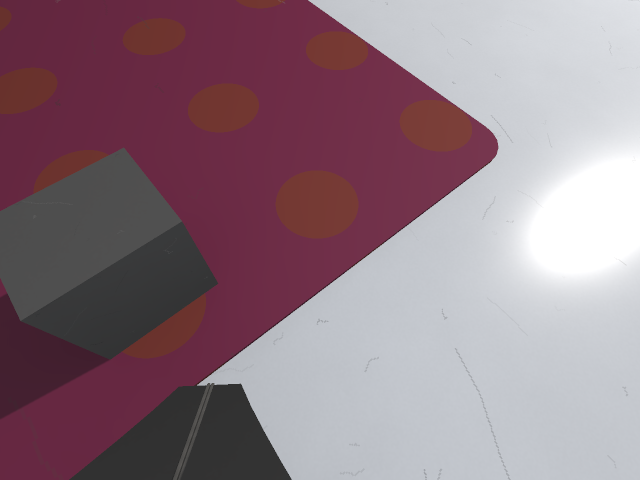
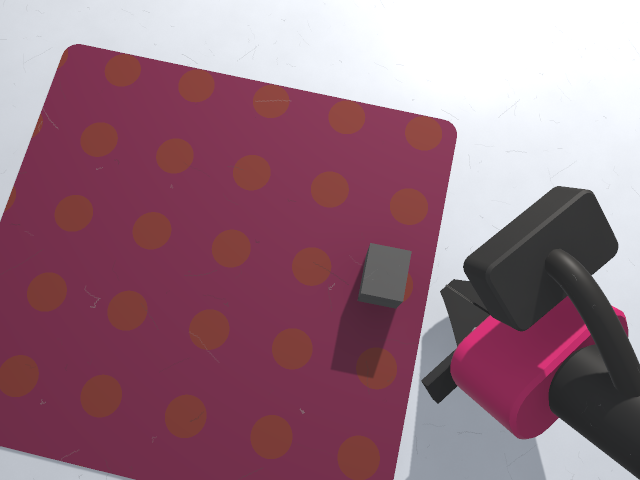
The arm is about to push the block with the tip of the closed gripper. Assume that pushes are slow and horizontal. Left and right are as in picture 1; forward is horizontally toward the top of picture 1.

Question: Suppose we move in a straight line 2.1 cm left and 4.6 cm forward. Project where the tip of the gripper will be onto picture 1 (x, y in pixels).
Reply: [160, 224]

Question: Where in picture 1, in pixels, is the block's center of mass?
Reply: [116, 258]

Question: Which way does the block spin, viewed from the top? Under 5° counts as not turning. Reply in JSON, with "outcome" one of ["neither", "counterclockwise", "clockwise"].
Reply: {"outcome": "counterclockwise"}
